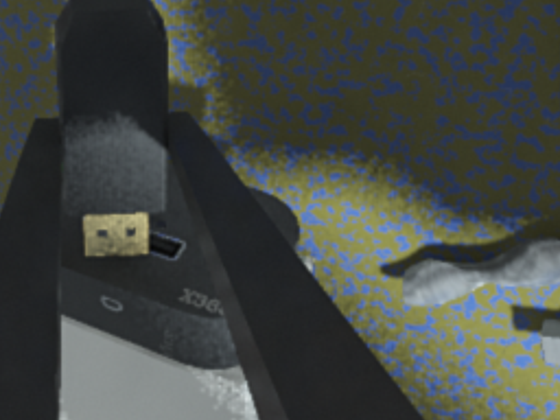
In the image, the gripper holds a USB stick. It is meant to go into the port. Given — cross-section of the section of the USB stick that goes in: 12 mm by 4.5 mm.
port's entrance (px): (149,241)
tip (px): (116,248)
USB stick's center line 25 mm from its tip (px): (113,140)
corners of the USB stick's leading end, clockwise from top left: (84,241), (146,239), (148,254), (85,257)
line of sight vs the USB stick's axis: 50°
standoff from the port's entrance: 2 mm
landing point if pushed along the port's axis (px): (116,255)
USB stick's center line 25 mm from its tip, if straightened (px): (112,143)
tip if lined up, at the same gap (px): (149,234)

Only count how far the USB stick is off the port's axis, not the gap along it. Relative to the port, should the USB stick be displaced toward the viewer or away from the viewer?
Away from the viewer

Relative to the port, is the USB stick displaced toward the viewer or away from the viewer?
Toward the viewer

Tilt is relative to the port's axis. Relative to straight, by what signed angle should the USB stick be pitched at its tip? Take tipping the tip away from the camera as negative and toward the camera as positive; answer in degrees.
-3°

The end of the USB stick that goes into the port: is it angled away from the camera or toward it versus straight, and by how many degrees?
Toward the camera, 3°

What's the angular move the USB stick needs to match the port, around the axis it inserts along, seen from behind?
31 degrees clockwise

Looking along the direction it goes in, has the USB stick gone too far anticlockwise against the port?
Yes

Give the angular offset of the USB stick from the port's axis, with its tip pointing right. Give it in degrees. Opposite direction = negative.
0

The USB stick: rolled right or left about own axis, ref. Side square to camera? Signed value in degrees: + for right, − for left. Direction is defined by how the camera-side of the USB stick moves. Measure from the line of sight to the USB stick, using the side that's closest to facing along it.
+3
